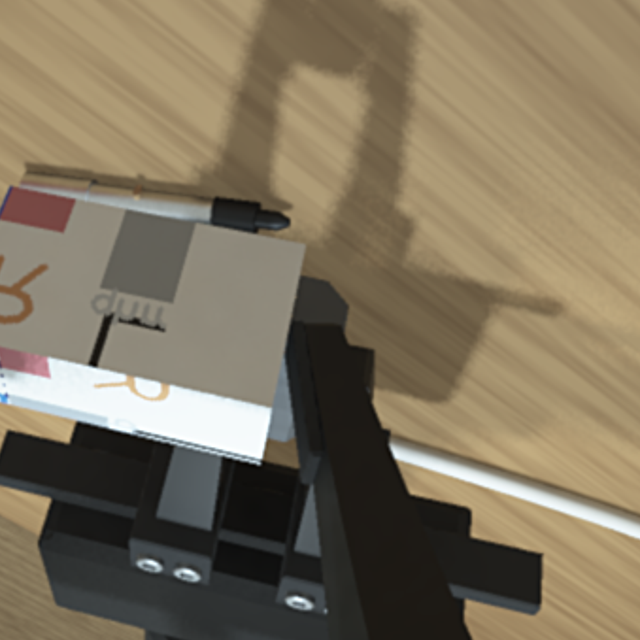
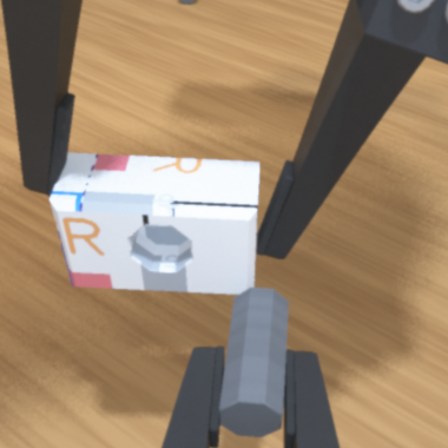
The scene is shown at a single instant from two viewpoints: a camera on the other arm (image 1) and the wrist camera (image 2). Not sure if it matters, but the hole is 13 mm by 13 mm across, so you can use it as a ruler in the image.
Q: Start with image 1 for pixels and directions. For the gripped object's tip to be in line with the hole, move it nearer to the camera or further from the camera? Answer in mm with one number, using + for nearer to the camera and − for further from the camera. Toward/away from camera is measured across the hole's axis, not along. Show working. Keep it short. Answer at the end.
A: Image 1: tip at (305, 309), hole at (135, 367)
Image 2: tip at (261, 306), hole at (160, 249)
Let g be the gap along the axis, d the offset away from image 1's camera, and s the offset to the right in image 1
s ≈ 24.1 mm
In image 1 it looks -8.0 mm out along the axis: 0.48 g - 0.86 d + 0.14 s = -8.0
In image 2 it looks 8.3 mm out along the axis: 0.69 g + 0.72 d - 0.07 s = 8.3
Solving: g = 0.4 mm, d = 13.5 mm
So: 13.5
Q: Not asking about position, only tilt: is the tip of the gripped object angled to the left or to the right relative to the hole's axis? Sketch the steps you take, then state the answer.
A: Tip at (305, 309)
30 mm back along its center line: (277, 402)
If it were straight, that would be at (284, 400)
The difference has a component of 6.8 px to the left
At about 5.78 px/mm, that's 6.8 / 5.78 = 1.2 mm
Its rear end leans asin(1.2 / 30) = 2° that way, so its tip points to the right
So: right
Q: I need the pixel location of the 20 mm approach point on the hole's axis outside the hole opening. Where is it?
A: (137, 427)
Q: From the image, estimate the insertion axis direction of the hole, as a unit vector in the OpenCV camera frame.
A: [-0.03, -0.56, -0.82]
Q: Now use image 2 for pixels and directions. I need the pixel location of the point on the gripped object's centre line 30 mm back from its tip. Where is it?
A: (251, 412)
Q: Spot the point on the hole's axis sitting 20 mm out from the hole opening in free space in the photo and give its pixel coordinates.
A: (147, 318)
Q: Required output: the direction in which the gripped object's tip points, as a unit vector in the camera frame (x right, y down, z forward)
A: [0.07, -0.73, 0.68]
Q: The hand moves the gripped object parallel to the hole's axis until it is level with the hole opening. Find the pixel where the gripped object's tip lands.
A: (261, 304)
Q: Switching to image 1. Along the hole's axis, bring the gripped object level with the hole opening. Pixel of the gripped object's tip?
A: (305, 307)
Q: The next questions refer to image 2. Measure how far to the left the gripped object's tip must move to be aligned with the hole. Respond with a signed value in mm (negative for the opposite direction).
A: 23.8
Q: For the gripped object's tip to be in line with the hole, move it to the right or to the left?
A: left
